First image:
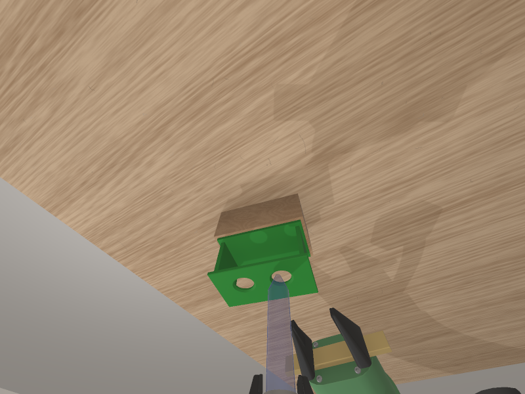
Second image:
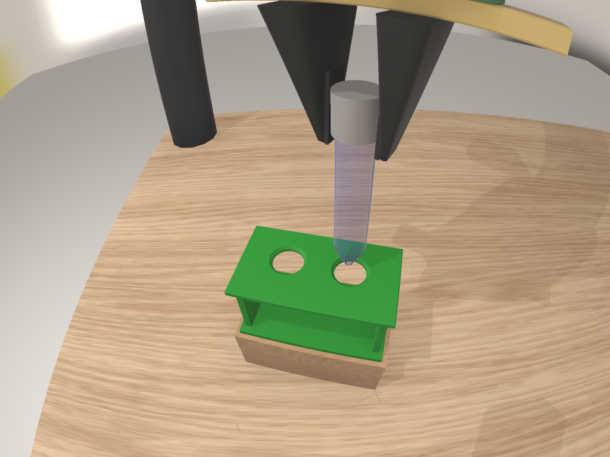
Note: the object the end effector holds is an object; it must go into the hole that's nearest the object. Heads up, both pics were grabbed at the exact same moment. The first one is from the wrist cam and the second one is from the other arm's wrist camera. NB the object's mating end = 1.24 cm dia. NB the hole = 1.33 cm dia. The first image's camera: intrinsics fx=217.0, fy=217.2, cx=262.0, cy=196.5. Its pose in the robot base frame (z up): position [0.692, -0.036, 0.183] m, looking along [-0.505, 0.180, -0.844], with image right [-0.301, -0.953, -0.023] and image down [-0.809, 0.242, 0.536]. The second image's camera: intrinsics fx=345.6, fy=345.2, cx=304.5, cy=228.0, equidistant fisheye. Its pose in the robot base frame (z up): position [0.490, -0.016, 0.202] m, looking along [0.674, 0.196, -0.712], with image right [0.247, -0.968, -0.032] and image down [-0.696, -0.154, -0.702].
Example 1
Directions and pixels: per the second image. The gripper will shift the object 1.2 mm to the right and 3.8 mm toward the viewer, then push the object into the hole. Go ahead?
Yes. It's already straight, so go ahead.
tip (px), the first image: [277, 275]
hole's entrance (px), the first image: [281, 278]
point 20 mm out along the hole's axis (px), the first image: [283, 308]
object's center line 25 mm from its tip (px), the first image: [278, 314]
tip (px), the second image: [348, 262]
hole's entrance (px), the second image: [350, 270]
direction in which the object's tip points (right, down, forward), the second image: [0.05, 0.71, 0.71]
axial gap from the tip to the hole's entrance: 0.2 mm
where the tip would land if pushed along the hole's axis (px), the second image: [348, 262]
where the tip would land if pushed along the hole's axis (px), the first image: [277, 275]
